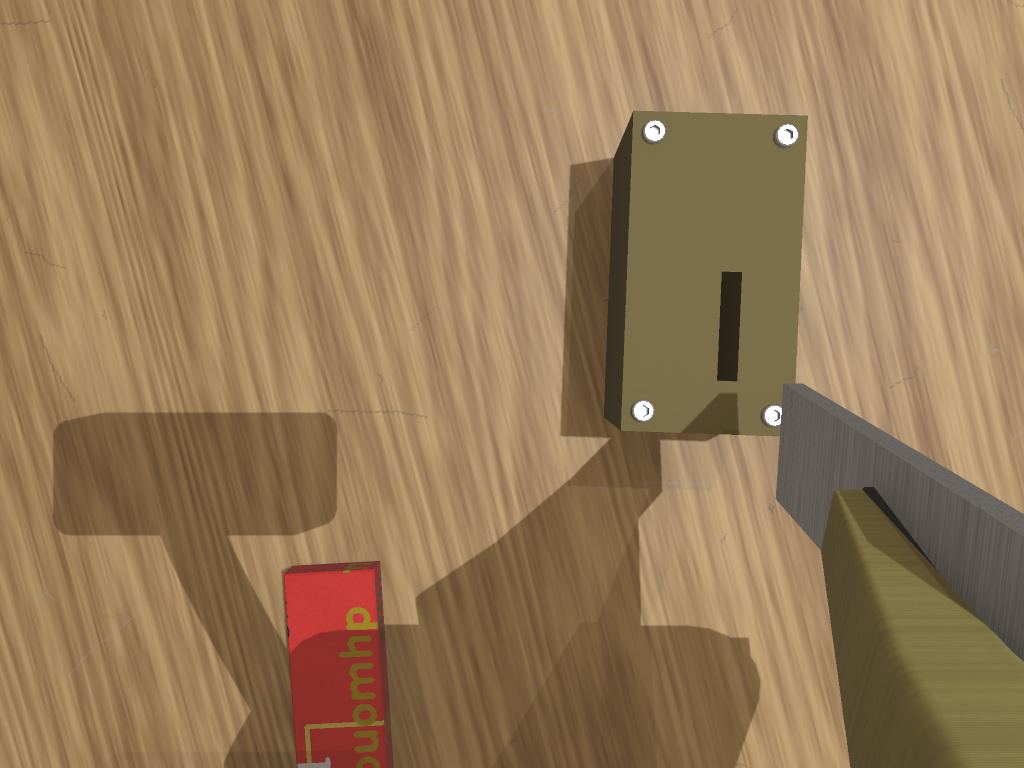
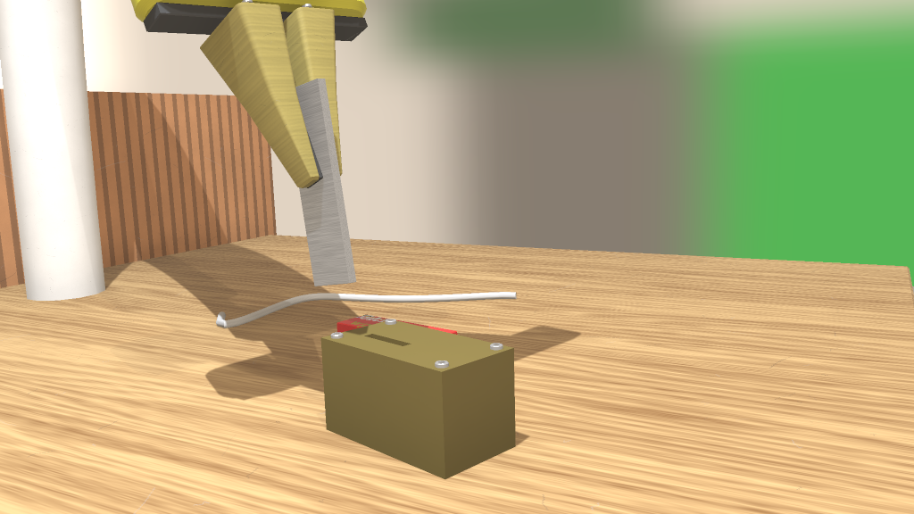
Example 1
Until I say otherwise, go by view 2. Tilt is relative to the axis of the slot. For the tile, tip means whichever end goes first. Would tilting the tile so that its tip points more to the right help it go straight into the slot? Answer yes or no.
no
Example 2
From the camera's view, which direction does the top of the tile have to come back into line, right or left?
Right
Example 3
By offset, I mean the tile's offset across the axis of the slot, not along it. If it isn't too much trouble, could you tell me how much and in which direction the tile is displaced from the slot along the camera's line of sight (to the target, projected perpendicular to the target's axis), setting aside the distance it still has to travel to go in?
16.4 mm away from the camera
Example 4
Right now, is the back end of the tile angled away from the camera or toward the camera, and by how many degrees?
Away from the camera, 7.9 degrees
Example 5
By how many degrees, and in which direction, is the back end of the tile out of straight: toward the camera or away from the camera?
7.9°, away from the camera
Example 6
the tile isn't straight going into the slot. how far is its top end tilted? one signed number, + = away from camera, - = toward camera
+7.9°
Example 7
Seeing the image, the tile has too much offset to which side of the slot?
The left
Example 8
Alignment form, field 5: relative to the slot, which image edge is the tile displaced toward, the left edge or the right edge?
Left edge
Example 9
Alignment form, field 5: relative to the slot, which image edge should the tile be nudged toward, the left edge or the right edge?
Right edge
